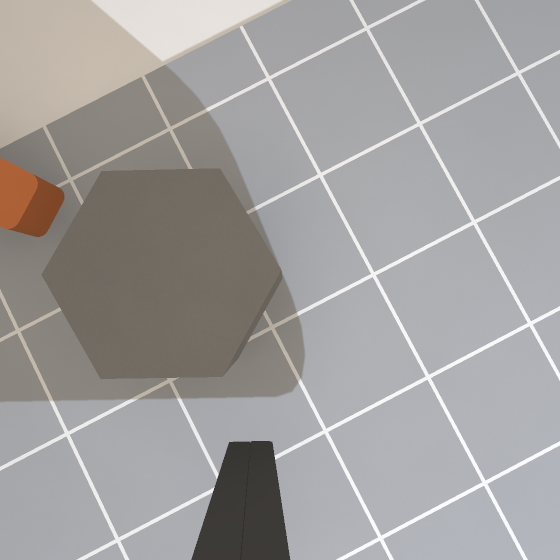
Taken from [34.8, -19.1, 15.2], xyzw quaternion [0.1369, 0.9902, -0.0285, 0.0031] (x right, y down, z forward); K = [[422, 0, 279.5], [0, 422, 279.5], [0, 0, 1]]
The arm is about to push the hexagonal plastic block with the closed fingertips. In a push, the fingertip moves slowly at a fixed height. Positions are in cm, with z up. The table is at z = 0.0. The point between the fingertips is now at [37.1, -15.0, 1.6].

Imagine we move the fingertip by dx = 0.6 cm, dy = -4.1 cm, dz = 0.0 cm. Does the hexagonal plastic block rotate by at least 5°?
No

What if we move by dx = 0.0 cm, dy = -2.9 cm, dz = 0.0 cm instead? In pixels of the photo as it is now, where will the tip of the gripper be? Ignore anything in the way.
[227, 356]

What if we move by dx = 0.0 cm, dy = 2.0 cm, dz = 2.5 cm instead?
[264, 556]

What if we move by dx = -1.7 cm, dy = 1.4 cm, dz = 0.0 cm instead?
[313, 474]

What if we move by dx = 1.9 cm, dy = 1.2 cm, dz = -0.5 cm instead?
[208, 492]

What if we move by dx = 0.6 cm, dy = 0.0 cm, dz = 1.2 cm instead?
[227, 466]
